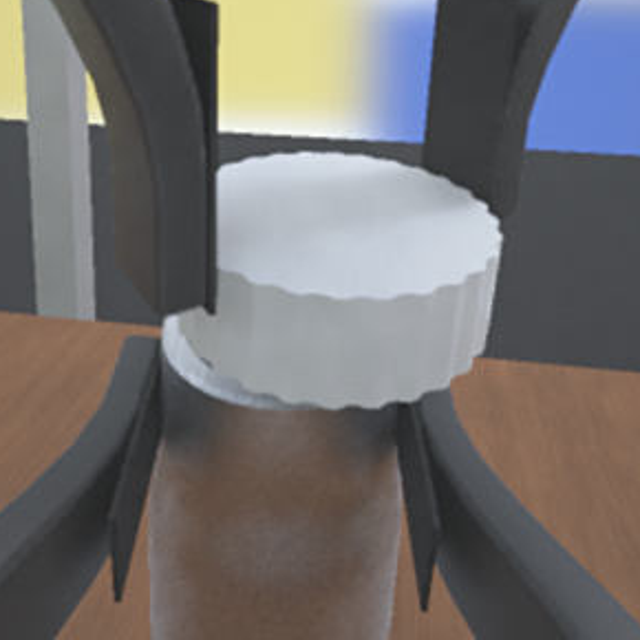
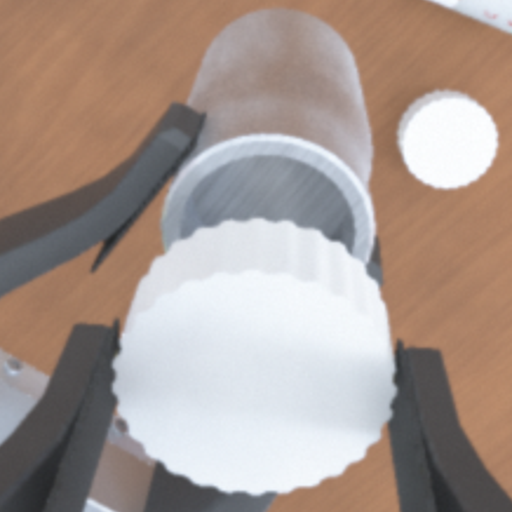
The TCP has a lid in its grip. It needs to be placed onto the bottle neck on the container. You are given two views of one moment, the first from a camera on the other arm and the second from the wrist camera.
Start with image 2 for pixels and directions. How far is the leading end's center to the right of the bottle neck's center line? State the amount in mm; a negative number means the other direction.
-0.3
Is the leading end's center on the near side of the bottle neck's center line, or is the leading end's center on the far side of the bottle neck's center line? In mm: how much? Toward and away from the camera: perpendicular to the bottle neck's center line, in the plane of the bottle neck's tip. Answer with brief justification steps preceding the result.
Image 2: leading end at (258, 328), bottle neck at (267, 234)
Image 1: leading end at (330, 300), bottle neck at (284, 323)
Let g be the gap along the axis, d the offset away from image 2's camera, and s the offset to the right in image 2
s ≈ -0.3 mm
In image 2 it looks 17.1 mm out along the axis: 0.52 g + 0.85 d = 17.1
In image 1 it looks 3.5 mm out along the axis: 0.83 g - 0.46 d + 0.3 s = 3.5
Solving: g = 11.6 mm, d = 13.0 mm
So: 13.0 mm to the far side
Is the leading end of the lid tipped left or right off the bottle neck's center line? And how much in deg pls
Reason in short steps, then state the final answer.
Leading end at (258, 328)
10 mm back along its center line: (255, 367)
If it were straight, that would be at (255, 366)
The difference has a component of 0.0 px right
At about 5.85 px/mm, that's 0.0 / 5.85 = 0.0 mm
Its rear end leans asin(0.0 / 10) = 0° that way
So: 0 degrees
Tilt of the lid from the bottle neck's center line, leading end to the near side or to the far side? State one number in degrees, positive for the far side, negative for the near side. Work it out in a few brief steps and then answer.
If it were straight, the lid would be seen about 38° from end-on
It's seen about 39° from end-on
Its rear end leans 39 - 38 = 1° to the far side, so its leading end points to the near side
So: -1
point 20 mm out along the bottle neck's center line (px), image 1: (288, 216)
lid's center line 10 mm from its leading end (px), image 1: (334, 242)
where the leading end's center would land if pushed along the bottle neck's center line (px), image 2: (261, 291)
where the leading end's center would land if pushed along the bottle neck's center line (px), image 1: (325, 365)
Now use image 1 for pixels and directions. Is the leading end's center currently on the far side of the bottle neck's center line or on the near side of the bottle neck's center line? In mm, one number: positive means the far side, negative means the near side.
-10.8
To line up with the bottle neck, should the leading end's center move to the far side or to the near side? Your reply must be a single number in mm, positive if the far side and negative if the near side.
10.8
